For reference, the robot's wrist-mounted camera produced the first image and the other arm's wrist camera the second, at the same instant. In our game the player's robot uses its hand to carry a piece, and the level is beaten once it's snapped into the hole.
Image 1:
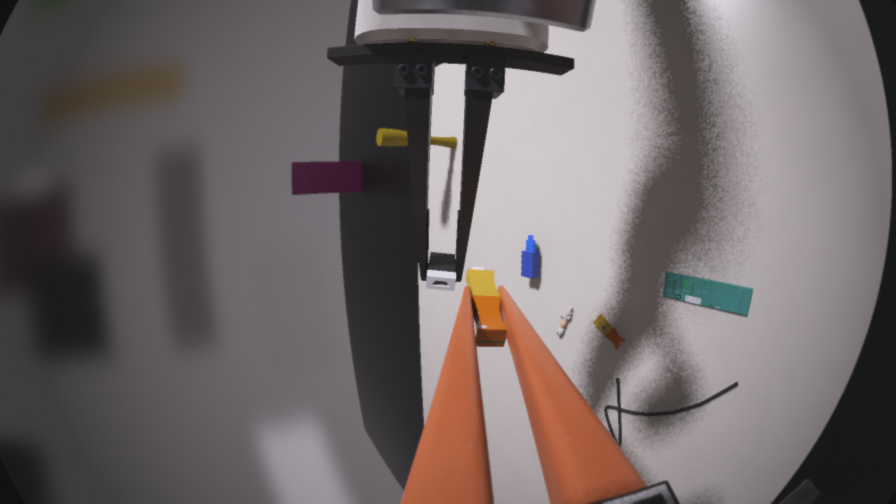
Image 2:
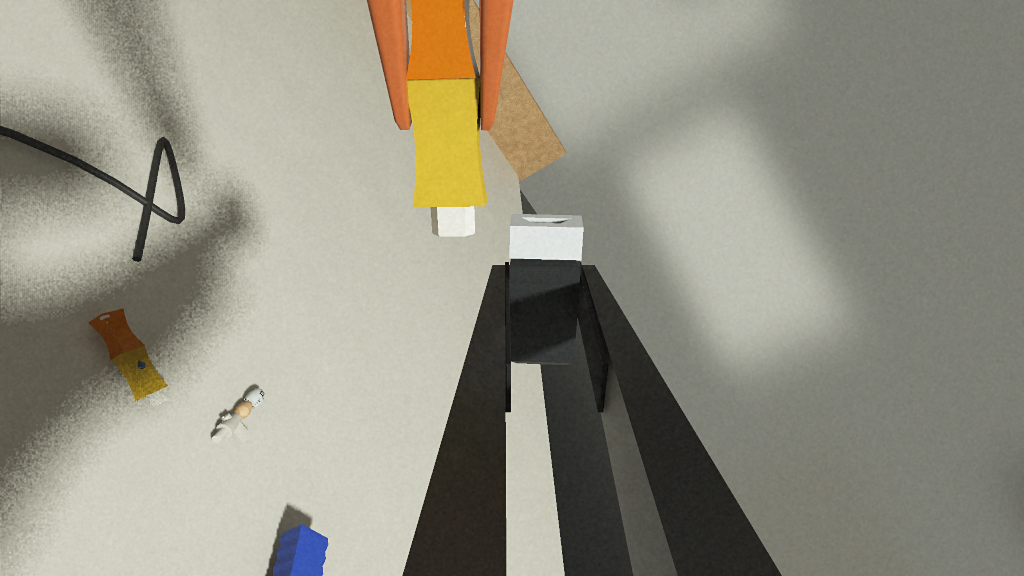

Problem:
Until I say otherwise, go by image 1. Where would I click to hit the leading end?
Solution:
(478, 268)

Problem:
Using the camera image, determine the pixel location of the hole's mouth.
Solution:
(440, 283)

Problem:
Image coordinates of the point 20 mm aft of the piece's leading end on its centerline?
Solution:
(483, 294)

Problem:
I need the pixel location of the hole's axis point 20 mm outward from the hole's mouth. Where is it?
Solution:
(439, 305)

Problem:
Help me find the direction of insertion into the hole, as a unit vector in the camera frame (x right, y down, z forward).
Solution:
[-0.02, -0.36, 0.93]

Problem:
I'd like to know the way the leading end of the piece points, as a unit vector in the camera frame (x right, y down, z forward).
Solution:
[-0.04, -0.48, 0.87]

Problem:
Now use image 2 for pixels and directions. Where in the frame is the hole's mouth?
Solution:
(546, 220)

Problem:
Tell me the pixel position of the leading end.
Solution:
(453, 235)

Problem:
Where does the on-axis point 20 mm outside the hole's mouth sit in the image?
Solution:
(550, 116)

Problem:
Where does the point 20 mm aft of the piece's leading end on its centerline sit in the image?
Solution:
(447, 121)

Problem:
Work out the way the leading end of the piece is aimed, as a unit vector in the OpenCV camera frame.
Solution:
[0.02, 0.94, 0.33]

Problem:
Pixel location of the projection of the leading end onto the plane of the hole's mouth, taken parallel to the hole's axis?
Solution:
(453, 237)

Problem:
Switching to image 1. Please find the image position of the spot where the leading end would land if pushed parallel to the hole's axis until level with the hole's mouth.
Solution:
(478, 268)

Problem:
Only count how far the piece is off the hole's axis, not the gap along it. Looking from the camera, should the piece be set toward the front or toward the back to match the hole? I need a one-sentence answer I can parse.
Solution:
It should be set toward the back.

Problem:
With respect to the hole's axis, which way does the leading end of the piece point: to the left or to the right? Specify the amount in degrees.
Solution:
left, 1 degree

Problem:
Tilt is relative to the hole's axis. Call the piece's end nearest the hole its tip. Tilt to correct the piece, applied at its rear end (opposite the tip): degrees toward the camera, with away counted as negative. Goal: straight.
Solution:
8°

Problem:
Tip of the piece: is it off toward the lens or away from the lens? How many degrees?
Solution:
Toward the lens, 8°
